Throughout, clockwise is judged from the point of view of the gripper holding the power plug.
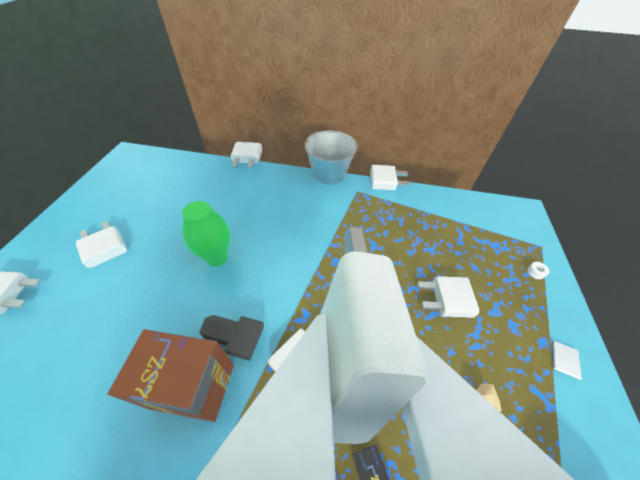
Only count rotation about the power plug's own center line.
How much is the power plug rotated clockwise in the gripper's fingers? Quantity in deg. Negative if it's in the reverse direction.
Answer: 12
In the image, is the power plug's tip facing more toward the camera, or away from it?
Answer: away
